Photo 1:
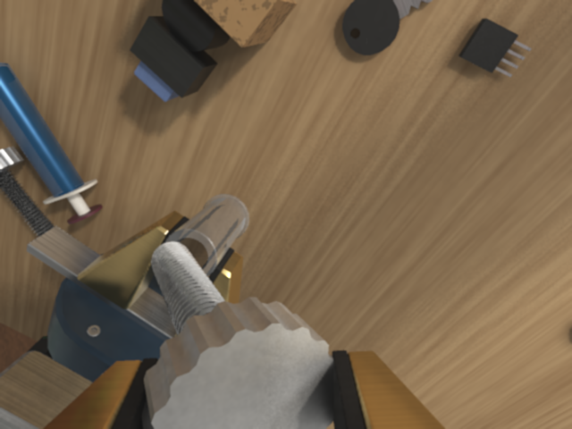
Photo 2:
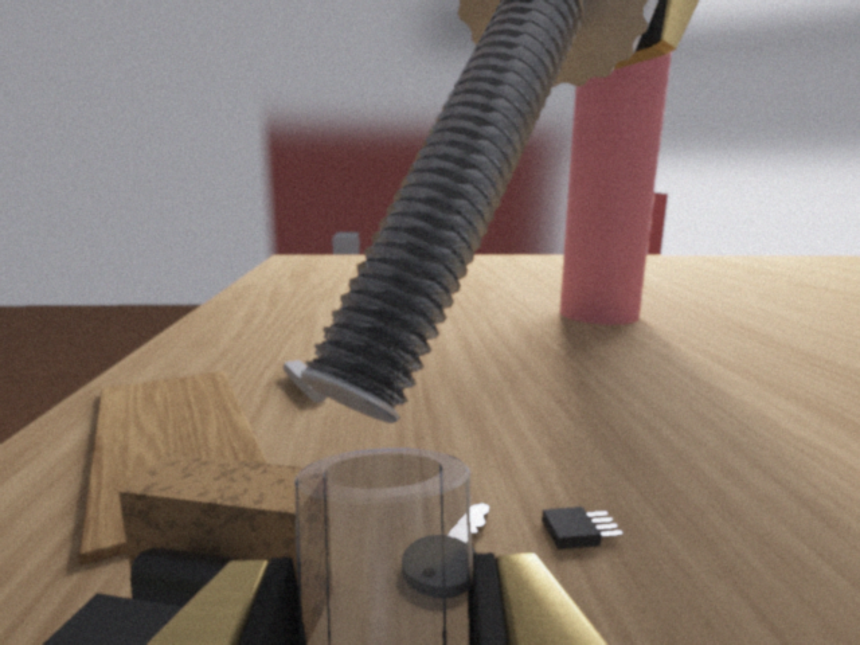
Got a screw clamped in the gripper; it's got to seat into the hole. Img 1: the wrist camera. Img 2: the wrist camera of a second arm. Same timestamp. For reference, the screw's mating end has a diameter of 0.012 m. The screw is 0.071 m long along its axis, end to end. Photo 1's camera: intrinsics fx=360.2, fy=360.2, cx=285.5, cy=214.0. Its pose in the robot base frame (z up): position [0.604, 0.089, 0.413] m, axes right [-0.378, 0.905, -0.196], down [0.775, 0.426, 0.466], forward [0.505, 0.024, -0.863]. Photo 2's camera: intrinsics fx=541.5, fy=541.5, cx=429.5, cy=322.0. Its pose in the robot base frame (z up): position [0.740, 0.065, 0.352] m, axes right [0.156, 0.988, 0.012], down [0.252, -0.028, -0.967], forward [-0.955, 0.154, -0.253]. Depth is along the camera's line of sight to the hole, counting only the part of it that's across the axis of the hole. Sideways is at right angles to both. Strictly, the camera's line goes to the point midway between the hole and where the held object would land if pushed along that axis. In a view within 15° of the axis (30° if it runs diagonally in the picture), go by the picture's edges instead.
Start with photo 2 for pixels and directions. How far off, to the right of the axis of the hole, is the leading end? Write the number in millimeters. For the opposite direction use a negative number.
-3.6

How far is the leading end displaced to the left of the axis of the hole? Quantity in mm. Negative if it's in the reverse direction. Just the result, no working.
+3.6

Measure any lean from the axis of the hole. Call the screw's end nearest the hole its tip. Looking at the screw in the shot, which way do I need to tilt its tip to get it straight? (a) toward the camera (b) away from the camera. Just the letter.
b

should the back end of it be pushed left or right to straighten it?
left

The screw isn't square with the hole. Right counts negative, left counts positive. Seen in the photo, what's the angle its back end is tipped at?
-27.7°
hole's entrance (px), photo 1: (189, 255)
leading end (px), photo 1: (170, 259)
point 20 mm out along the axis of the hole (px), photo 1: (163, 283)
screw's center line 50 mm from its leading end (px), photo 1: (215, 342)
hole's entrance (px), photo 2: (383, 469)
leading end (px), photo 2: (347, 401)
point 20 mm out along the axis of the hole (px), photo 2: (378, 282)
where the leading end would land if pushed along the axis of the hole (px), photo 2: (349, 470)
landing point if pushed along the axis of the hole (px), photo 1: (180, 250)

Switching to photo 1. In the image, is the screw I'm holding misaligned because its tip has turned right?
No

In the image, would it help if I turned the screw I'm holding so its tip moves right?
Yes
